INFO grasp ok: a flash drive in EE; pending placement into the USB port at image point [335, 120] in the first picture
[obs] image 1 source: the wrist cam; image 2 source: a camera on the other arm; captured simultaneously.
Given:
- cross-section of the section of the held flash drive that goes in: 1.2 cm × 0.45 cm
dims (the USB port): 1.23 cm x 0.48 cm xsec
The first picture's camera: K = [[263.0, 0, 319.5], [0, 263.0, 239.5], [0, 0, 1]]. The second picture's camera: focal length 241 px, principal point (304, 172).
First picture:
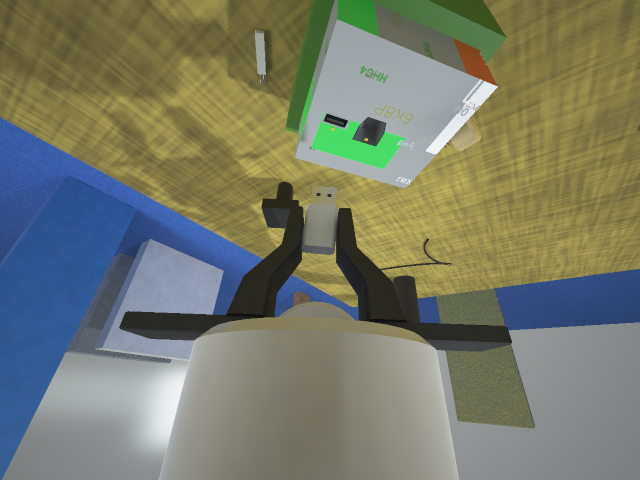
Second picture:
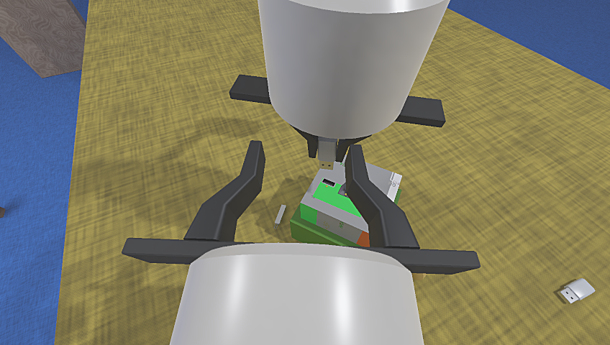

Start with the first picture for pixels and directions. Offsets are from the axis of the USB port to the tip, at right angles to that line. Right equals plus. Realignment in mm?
4 mm
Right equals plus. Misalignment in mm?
-4 mm
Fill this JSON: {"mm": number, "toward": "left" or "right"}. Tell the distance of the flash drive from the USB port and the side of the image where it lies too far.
{"mm": 4, "toward": "left"}
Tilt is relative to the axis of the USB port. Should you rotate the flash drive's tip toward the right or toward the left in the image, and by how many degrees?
Toward the left, 2°
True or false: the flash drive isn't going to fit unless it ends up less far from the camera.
True
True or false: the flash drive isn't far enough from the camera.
False
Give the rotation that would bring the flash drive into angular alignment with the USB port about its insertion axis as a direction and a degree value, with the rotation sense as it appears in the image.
clockwise 16 deg
